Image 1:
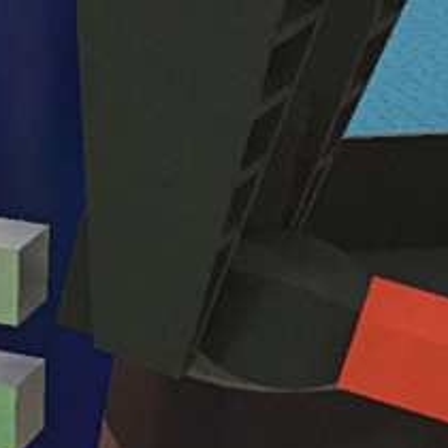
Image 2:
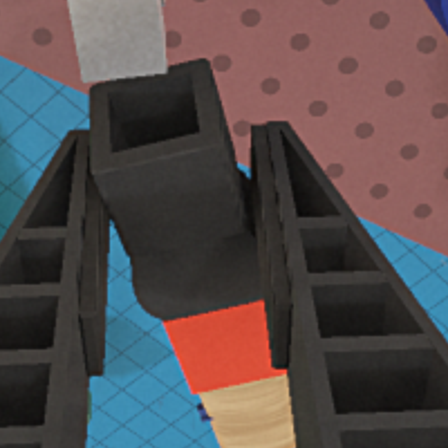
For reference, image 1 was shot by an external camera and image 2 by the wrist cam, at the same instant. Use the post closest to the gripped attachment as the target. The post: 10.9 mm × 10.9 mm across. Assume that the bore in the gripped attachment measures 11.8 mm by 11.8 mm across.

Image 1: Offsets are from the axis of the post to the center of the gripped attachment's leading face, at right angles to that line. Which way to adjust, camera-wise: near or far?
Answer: Near.
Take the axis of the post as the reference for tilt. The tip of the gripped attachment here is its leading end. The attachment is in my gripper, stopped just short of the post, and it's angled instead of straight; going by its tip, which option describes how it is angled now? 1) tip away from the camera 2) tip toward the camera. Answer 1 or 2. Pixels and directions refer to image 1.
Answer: 2
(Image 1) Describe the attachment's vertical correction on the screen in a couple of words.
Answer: Move it down
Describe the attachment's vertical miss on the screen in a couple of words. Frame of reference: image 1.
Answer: Too far up
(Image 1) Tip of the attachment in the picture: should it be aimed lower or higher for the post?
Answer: lower
